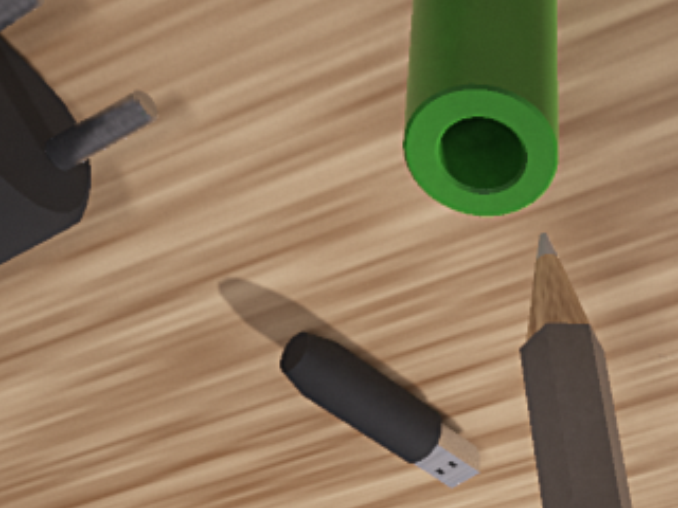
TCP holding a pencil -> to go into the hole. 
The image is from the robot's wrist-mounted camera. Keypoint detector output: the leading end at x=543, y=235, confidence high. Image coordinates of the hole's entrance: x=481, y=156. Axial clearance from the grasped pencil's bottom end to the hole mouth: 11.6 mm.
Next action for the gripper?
Tilt the pencil's tail end 7 deg left, pivoting on its leading end. Move the pencil 7 mm left and 1 mm to the near side. Then push it straight in.
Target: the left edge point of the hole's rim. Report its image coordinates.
x=438, y=153
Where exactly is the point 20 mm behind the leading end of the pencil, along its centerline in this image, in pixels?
x=565, y=371
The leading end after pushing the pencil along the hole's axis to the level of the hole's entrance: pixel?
x=543, y=166
